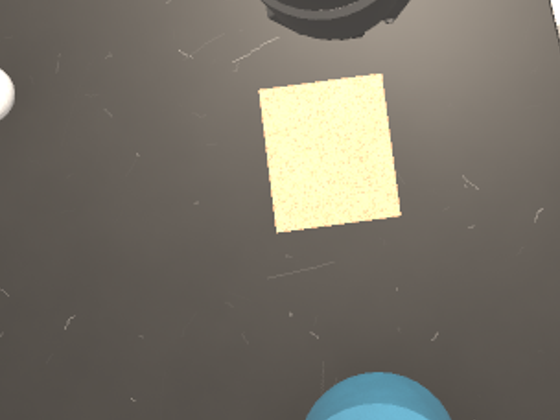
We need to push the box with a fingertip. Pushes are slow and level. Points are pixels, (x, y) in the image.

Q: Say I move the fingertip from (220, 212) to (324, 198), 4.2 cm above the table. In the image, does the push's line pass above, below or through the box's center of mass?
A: Below it

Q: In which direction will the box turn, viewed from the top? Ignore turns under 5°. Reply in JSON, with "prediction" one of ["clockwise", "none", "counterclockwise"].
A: {"prediction": "counterclockwise"}
